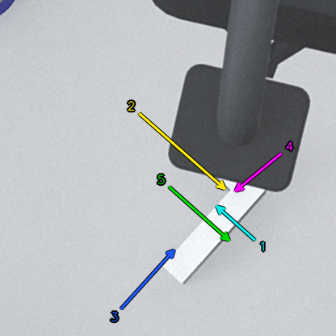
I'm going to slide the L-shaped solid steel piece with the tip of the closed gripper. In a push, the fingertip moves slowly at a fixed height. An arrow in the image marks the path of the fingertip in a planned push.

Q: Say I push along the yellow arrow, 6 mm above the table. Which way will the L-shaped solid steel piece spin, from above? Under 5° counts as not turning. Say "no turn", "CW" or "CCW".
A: CW
